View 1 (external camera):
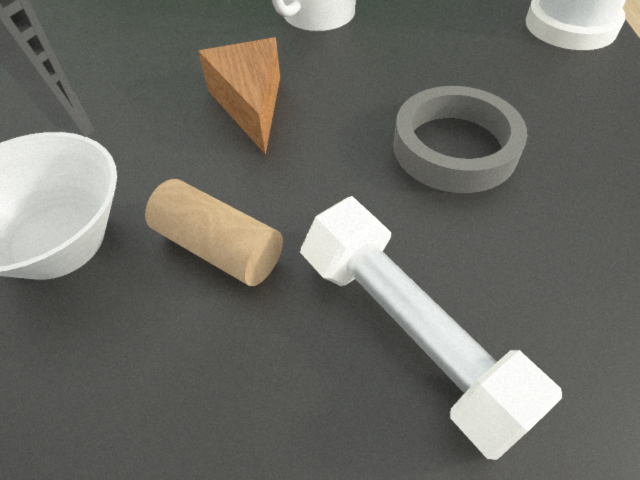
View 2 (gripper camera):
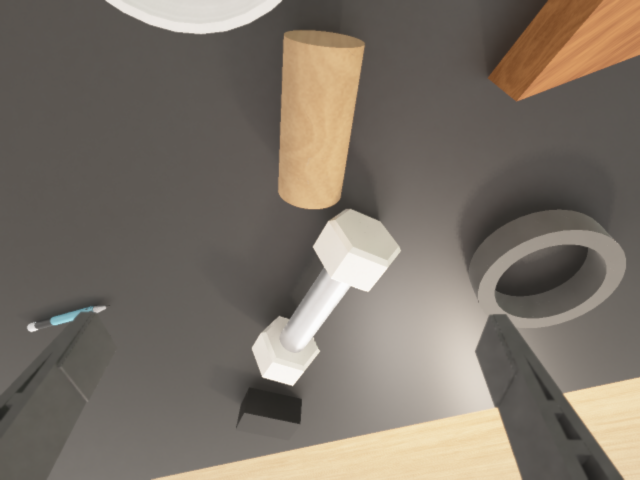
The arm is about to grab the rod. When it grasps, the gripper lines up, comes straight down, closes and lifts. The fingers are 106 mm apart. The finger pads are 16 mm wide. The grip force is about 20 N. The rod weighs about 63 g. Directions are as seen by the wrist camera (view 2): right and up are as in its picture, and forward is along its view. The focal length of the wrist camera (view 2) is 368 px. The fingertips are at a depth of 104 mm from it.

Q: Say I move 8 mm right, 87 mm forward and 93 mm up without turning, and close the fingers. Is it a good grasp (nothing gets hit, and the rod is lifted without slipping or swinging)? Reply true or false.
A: false
